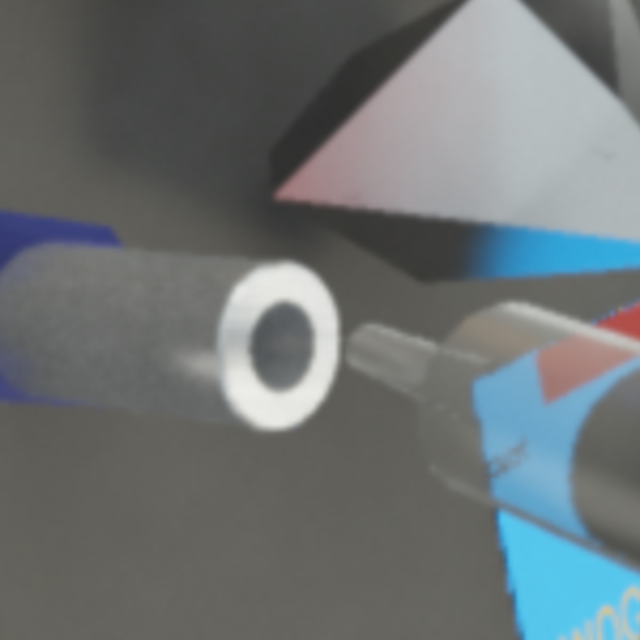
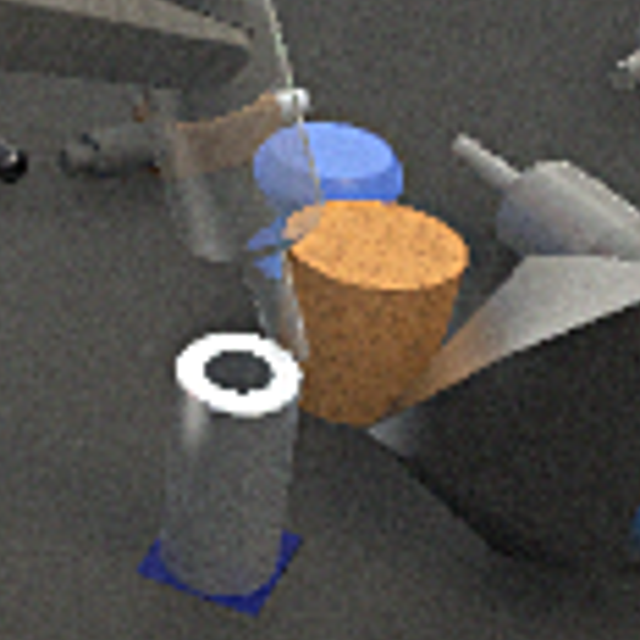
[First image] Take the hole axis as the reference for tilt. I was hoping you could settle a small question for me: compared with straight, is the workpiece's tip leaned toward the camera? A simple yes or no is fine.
No
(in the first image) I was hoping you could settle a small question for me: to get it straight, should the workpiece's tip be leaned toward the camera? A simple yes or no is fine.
Yes
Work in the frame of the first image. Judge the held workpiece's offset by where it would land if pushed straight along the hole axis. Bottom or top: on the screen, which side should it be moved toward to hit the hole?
bottom
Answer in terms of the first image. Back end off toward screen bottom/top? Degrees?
Toward screen bottom, 9°
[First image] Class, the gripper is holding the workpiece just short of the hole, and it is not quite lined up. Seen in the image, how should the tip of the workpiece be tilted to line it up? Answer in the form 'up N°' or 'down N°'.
down 9°
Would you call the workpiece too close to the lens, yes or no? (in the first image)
No
